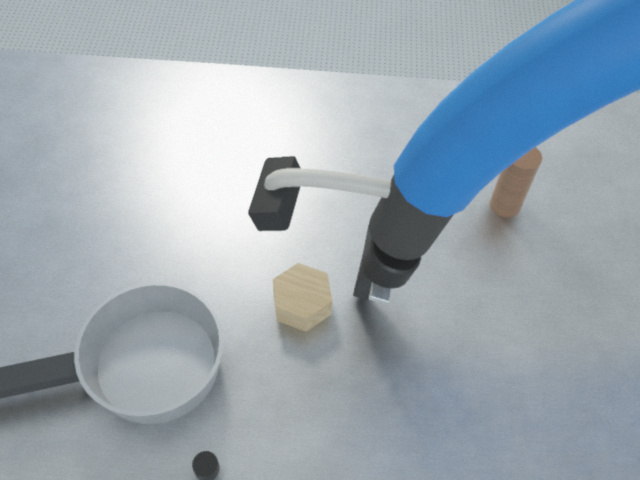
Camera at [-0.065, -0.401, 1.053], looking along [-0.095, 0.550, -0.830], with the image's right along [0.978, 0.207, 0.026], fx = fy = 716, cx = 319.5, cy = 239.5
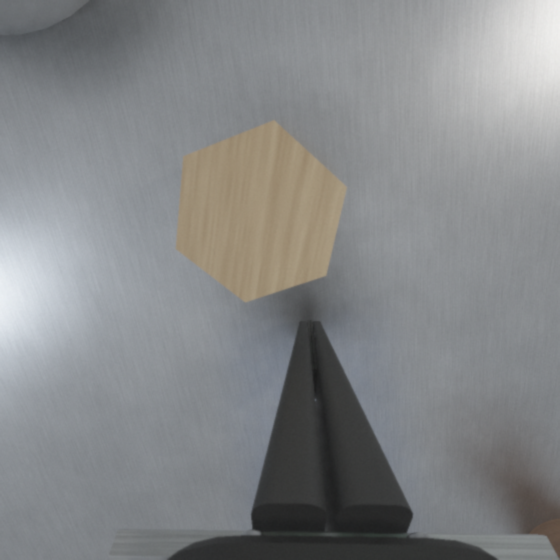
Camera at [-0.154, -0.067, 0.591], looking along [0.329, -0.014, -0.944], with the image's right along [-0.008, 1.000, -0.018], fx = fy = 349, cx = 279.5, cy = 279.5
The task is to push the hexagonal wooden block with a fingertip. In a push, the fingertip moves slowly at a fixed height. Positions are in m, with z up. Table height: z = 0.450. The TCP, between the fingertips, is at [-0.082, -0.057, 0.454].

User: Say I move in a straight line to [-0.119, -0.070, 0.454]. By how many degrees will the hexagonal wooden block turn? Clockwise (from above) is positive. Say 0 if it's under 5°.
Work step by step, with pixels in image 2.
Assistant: The push goes from [309, 332] to [279, 250].
In image 2, it goes mostly up.
The center of mass is at [261, 213]. Projected to the push's height, it's at [262, 209].
The push's line passes through the center of mass.
Pushing up, through the center of mass, slides it with almost no turn.
Answer: 0
